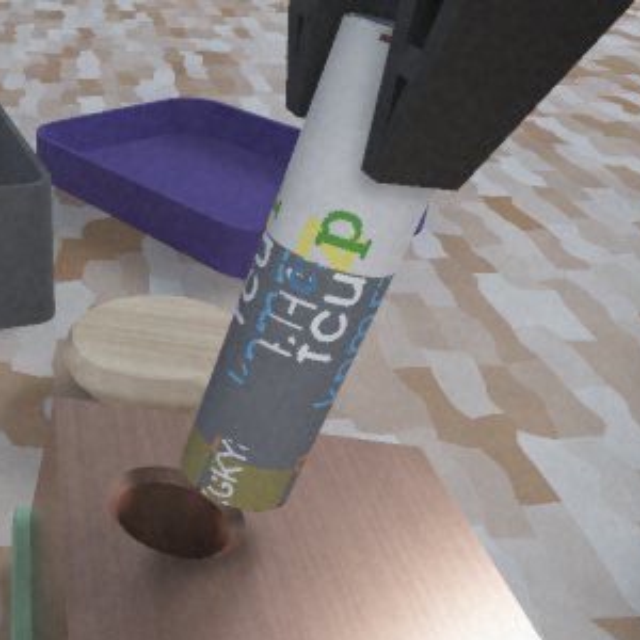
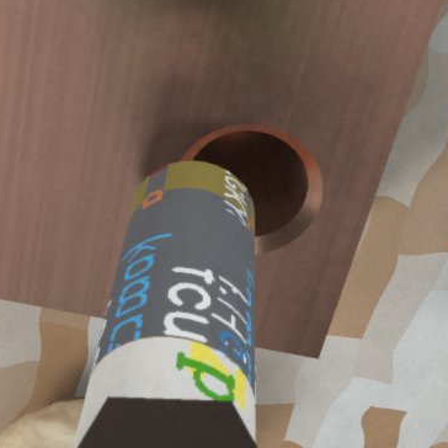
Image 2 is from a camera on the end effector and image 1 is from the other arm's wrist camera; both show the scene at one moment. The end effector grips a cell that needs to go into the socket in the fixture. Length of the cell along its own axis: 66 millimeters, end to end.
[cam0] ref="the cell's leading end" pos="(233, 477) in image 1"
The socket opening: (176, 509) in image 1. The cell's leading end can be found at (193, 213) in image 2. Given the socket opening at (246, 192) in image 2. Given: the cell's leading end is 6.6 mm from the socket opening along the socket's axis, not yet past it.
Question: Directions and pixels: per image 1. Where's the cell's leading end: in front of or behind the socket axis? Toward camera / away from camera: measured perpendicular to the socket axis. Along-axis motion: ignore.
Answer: behind
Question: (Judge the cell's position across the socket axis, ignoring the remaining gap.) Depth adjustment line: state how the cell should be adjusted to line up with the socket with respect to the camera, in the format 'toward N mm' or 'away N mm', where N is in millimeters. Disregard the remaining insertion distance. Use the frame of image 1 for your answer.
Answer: toward 4.6 mm
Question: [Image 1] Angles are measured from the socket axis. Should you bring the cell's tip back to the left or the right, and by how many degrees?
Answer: The right, 2°
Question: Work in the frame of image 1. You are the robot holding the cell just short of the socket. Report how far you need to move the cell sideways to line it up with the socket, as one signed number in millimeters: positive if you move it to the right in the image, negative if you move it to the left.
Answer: -6.9 mm
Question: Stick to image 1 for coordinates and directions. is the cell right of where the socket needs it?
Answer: yes
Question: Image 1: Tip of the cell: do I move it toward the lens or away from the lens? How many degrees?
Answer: Away from the lens, 3°
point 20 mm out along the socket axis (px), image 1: (211, 407)
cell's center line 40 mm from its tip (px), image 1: (334, 239)
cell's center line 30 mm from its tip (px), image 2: (176, 347)
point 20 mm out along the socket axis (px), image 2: (253, 264)
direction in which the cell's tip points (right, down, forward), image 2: [0.14, -0.46, 0.87]
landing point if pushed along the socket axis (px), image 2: (193, 191)
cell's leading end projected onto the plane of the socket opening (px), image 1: (221, 508)
